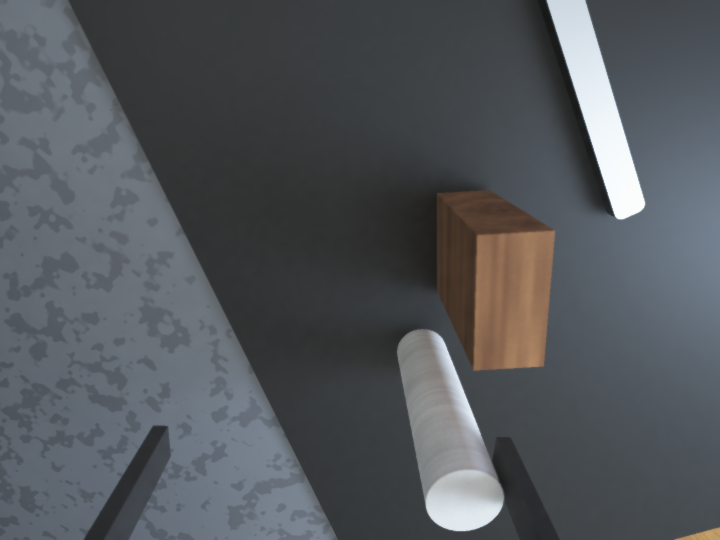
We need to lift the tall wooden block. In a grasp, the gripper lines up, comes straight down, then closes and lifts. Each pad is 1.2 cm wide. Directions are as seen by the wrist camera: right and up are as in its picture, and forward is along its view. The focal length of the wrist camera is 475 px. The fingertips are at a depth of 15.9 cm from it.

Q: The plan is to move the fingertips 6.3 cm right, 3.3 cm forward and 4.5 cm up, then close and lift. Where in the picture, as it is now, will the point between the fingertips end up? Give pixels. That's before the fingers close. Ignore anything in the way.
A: (494, 304)

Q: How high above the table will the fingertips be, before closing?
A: 3.2 cm

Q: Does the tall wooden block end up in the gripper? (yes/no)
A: yes

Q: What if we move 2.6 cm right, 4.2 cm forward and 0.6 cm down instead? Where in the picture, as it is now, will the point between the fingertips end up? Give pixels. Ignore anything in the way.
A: (401, 421)

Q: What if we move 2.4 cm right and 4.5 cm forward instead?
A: (395, 406)

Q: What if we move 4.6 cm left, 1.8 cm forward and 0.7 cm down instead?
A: (212, 445)

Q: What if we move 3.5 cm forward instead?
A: (338, 413)

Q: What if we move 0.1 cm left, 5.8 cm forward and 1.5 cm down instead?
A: (337, 432)

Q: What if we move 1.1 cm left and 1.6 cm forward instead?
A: (305, 429)
